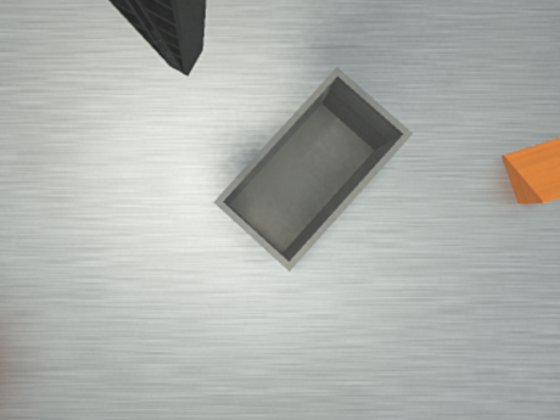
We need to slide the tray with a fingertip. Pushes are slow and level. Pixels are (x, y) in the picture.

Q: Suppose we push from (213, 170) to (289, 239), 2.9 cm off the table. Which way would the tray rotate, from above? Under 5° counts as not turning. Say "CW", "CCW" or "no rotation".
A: CCW
